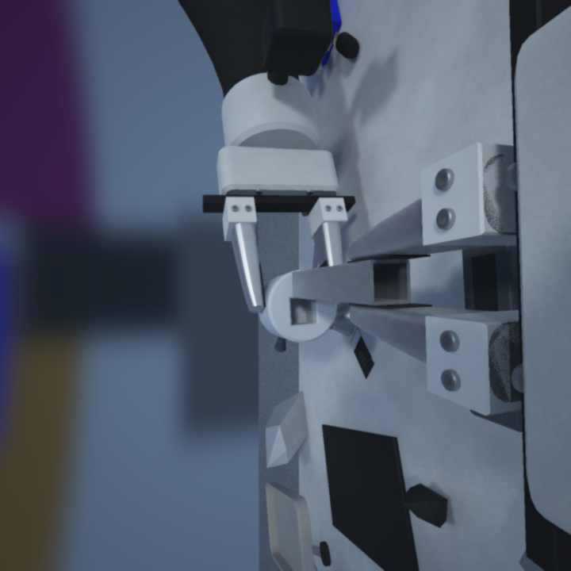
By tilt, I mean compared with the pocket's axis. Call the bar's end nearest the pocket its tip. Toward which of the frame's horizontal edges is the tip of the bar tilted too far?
Toward the top edge
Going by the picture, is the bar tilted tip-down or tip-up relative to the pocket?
tip-up
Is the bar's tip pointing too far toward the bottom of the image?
No
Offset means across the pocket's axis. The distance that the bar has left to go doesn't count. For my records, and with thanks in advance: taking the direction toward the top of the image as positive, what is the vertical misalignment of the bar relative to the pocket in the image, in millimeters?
+15.2 mm
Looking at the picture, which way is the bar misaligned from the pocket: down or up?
Up
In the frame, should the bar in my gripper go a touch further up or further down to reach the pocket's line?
down
